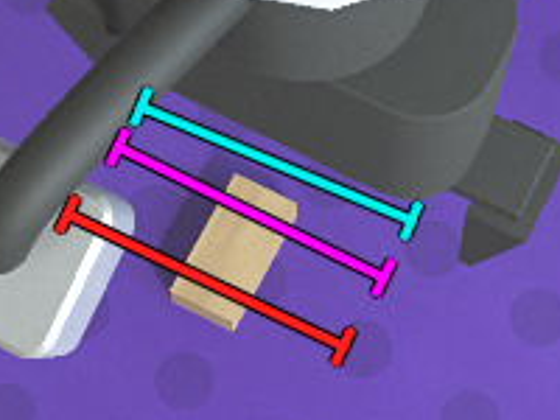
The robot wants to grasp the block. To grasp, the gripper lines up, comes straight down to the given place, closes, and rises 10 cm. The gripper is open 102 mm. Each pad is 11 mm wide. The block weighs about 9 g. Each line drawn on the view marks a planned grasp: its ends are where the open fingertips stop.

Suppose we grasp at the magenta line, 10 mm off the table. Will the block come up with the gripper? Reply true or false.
true
